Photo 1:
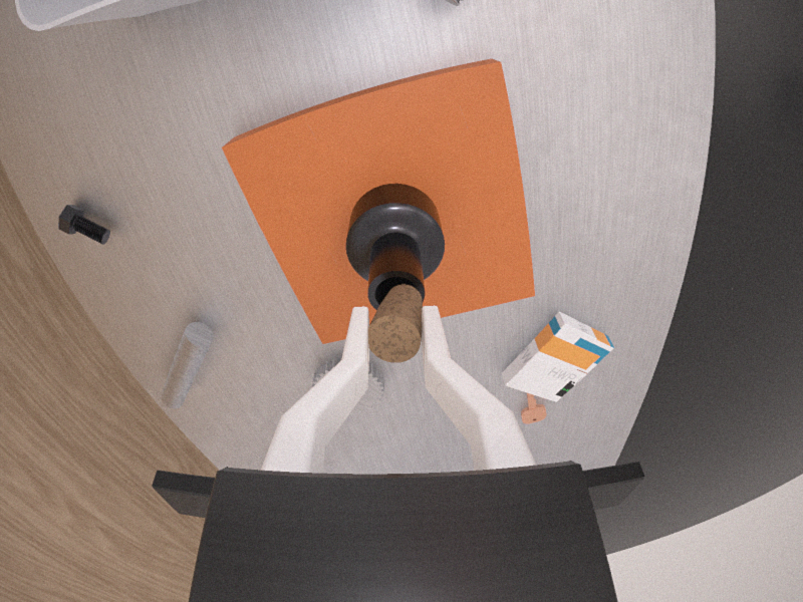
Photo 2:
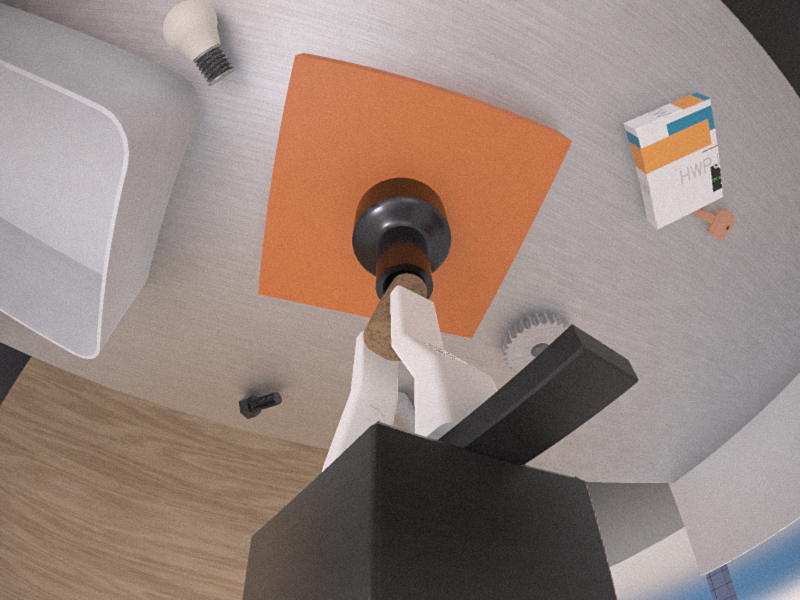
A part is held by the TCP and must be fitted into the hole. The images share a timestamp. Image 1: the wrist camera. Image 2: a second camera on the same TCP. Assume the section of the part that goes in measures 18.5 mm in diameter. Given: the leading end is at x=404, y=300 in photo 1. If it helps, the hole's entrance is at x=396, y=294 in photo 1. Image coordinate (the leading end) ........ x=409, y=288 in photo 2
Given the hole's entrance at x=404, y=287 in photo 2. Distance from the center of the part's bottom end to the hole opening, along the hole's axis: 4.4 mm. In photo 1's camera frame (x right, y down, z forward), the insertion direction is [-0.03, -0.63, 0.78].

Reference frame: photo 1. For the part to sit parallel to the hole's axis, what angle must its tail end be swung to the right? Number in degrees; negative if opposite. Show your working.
Leading end at x=404, y=300
30 mm back along its center line: x=394, y=336
If it were straight, that would be at x=406, y=351
The difference has a component of 12.2 px to the left
At about 2.75 px/mm, that's 12.2 / 2.75 = 4.4 mm
Its tail end leans asin(4.4 / 30) = 8° that way, so its leading end points to the right
Final answer: 8

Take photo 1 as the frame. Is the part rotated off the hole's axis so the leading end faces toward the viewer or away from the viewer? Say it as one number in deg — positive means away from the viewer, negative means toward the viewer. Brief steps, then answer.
Leading end at x=404, y=300
30 mm back along its center line: x=394, y=336
If it were straight, that would be at x=406, y=351
The difference has a component of 12.9 px toward the viewer
At about 1.96 px/mm, that's 12.9 / 1.96 = 6.6 mm
Its tail end leans asin(6.6 / 30) = 13° that way, so its leading end points away from the viewer
Final answer: 13

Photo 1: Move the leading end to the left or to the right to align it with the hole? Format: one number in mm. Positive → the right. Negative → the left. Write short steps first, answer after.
Leading end at x=404, y=300, hole at x=396, y=294
Gap along the axis ≈ 4.4 mm
Pushed straight in, it lands at x=404, y=294
Its miss has a component of 7.8 px to the right
Scale that way ≈ 2.31 px/mm
Offset = 7.8 / 2.31 = 3.4 mm
Final answer: -3.4
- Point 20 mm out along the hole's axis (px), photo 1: x=397, y=325
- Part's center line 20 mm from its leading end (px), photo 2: x=397, y=319
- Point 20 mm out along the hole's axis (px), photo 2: x=406, y=318
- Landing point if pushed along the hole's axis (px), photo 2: x=408, y=282
